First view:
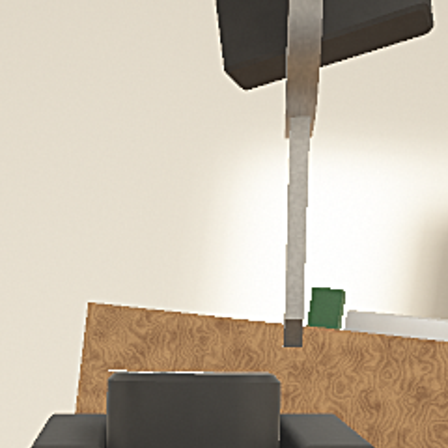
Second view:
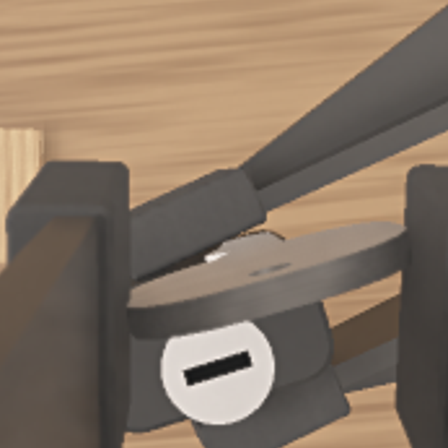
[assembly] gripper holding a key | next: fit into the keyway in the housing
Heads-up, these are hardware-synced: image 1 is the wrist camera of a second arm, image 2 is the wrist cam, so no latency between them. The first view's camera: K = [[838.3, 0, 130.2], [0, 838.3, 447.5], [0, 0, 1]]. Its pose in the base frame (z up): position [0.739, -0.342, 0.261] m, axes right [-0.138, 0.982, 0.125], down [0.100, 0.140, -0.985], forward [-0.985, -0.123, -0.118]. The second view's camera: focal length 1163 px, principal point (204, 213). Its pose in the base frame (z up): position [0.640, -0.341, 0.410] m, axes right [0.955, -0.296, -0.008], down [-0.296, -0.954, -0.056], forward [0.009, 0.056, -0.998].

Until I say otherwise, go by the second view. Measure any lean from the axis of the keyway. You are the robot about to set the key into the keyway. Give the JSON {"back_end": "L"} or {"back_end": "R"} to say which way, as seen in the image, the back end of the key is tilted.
{"back_end": "R"}

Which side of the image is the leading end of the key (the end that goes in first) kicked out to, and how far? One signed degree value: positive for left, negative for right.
2°

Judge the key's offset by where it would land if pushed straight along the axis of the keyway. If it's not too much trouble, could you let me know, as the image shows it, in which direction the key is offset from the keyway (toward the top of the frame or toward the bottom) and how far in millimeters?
Toward the top of the frame, 16 mm

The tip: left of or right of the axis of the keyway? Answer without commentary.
right

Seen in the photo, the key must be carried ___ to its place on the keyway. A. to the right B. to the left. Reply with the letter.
B

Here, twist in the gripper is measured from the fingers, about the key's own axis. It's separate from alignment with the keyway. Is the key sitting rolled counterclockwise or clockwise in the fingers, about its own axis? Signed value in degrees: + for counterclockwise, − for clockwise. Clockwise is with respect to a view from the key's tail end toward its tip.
16

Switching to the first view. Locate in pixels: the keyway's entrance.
(166, 372)

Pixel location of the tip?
(292, 347)

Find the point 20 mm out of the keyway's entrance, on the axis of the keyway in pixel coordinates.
(168, 203)

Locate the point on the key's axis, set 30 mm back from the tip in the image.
(301, 62)

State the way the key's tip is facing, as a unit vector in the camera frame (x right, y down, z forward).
[-0.01, 0.99, 0.13]

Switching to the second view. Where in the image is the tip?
(234, 247)

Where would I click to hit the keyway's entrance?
(217, 368)

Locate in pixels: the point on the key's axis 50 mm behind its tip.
(281, 292)

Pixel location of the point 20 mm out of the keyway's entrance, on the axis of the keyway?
(223, 401)

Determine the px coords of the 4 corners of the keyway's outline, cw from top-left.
(182, 370), (248, 349), (253, 366), (187, 386)

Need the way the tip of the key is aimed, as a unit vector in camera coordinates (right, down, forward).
[-0.05, -0.05, 1.00]

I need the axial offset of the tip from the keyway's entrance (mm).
3 mm

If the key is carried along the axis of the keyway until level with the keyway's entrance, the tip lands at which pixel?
(233, 245)

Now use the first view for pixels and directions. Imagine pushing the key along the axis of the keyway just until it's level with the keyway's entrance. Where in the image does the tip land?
(291, 374)

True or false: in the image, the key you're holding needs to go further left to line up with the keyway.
True

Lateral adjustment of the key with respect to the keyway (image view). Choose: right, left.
Left
